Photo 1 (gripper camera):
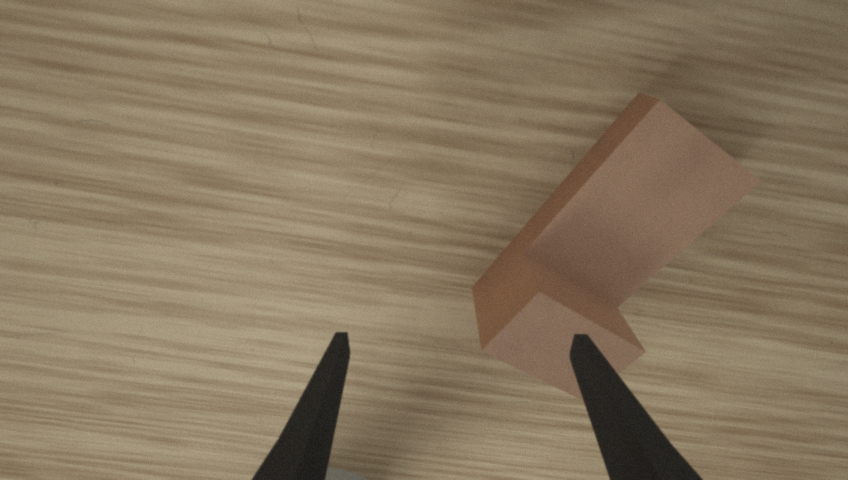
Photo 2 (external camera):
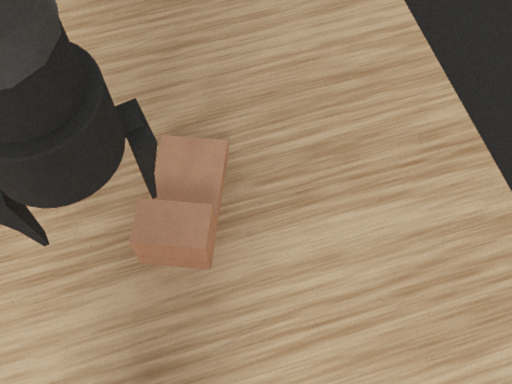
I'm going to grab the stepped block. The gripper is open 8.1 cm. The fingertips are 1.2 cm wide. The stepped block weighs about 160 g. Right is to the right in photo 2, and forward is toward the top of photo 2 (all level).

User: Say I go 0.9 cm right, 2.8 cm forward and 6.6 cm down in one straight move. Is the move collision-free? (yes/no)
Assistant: no
